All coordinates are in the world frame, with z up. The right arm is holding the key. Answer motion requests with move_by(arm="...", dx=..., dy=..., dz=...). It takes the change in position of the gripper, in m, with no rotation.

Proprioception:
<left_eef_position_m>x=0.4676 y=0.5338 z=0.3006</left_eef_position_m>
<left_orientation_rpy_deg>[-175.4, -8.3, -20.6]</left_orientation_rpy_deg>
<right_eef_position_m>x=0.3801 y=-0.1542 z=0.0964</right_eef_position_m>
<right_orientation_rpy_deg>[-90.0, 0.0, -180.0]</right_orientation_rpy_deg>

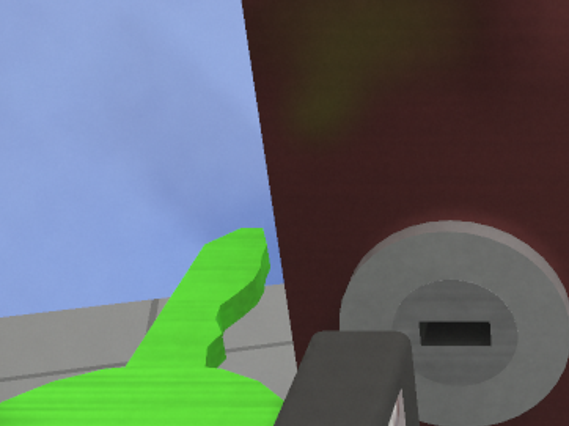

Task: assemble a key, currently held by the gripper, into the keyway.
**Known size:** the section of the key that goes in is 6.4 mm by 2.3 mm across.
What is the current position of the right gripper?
x=0.3801 y=-0.1542 z=0.0964
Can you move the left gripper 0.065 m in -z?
move_by(arm="left", dx=0.0000, dy=0.0000, dz=-0.0650)
